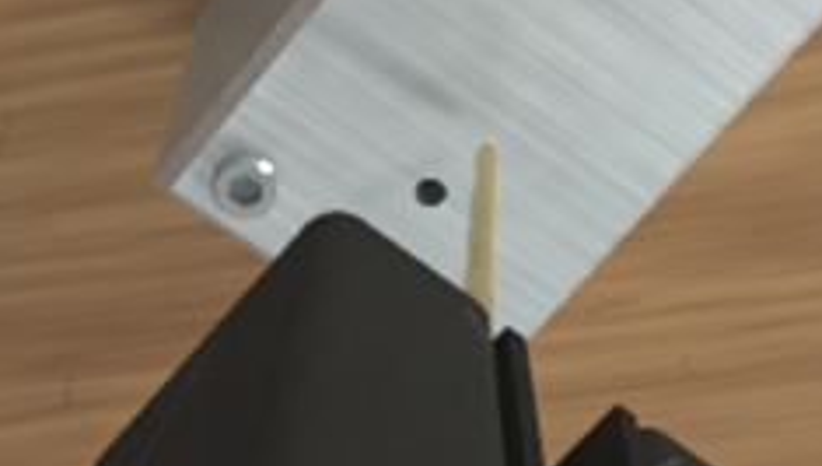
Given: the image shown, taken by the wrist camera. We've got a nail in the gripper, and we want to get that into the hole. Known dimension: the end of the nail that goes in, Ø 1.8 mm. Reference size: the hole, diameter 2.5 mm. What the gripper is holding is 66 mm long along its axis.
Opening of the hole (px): (430, 192)
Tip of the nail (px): (487, 142)
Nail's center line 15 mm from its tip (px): (482, 227)
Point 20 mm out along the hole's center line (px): (440, 362)
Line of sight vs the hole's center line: 31.1°
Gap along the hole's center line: 1.5 mm
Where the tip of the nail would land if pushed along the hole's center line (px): (486, 132)
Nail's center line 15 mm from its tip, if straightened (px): (504, 259)

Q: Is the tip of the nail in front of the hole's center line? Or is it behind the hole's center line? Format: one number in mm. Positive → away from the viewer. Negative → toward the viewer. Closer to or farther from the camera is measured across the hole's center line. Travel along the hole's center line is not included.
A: -4.7

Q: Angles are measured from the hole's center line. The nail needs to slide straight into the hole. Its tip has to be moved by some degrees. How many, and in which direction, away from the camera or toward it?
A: 8.9 degrees, toward the camera.

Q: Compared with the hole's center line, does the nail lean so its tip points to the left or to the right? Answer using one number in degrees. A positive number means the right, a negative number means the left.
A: 4.6
